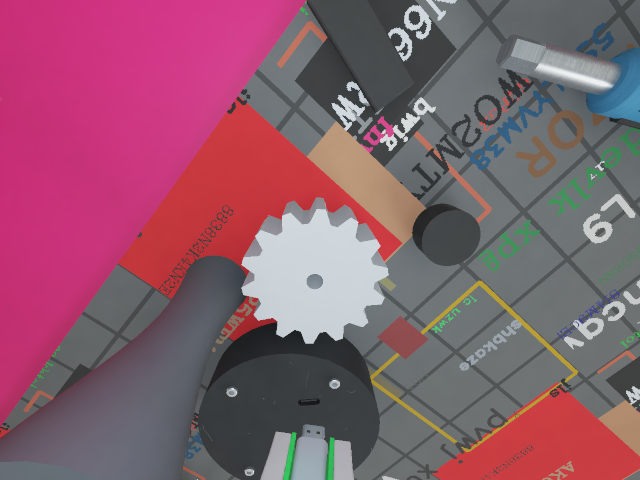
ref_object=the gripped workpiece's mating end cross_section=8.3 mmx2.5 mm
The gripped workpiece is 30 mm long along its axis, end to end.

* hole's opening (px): (309, 402)
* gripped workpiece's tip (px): (314, 427)
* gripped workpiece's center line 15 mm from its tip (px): (309, 464)
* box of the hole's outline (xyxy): [298, 398, 319, 405]
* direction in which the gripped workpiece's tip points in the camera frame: [0.08, -0.28, 0.96]
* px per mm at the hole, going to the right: 2.5
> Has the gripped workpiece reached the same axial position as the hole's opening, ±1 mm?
no
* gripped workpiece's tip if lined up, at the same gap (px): (308, 422)
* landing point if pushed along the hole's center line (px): (313, 406)
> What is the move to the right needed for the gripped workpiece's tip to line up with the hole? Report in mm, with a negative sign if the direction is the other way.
-2.0
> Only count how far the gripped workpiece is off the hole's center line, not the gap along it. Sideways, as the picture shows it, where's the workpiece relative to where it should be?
Too far right
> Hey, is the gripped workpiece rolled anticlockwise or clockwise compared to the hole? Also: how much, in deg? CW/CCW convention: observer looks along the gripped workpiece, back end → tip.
10° clockwise
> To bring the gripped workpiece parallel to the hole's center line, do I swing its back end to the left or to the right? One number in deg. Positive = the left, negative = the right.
-5
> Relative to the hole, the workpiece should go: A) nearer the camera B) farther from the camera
A
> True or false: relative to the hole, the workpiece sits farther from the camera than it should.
True
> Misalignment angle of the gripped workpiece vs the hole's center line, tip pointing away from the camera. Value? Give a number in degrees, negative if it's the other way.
+3
